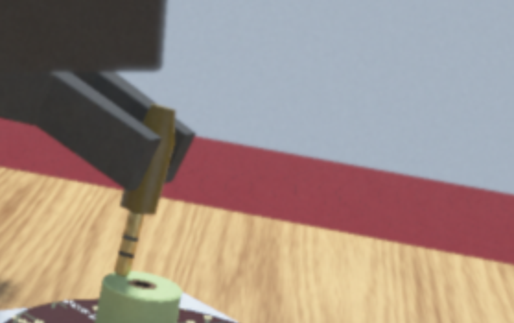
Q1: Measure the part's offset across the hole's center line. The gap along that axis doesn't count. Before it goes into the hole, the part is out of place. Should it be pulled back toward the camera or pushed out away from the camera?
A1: Pulled back
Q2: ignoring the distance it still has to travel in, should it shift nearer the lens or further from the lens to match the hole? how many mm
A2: nearer the lens, 3 mm
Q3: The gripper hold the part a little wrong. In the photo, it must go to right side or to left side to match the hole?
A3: Right side
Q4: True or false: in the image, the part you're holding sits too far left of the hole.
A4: True
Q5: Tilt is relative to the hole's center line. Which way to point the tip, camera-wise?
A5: Away from the camera.
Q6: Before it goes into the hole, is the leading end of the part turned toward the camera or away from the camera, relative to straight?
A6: toward
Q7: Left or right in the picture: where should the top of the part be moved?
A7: Left
